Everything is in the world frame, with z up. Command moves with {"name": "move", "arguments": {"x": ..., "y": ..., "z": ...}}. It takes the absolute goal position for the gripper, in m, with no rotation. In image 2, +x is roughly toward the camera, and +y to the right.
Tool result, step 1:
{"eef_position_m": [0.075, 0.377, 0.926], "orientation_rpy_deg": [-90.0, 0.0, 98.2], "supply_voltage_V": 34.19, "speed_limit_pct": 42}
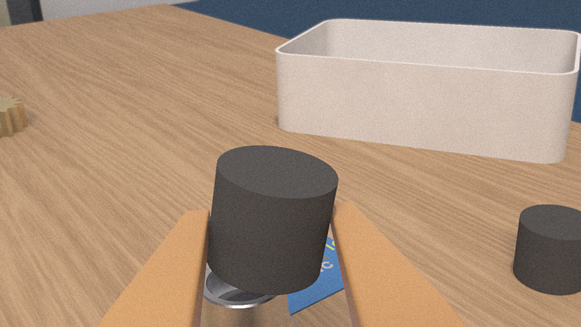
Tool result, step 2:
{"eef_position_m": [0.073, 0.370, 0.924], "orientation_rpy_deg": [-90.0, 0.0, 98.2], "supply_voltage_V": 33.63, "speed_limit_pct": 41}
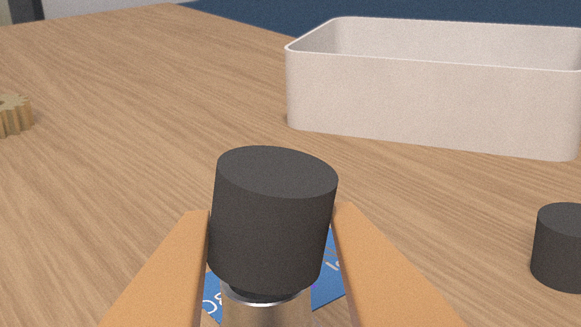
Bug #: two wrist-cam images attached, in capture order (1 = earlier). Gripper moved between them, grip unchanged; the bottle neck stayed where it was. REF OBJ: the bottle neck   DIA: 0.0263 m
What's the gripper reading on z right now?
0.924 m
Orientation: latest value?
[-90.0, 0.0, 98.2]
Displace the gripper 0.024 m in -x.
{"name": "move", "arguments": {"x": 0.049, "y": 0.370, "z": 0.924}}
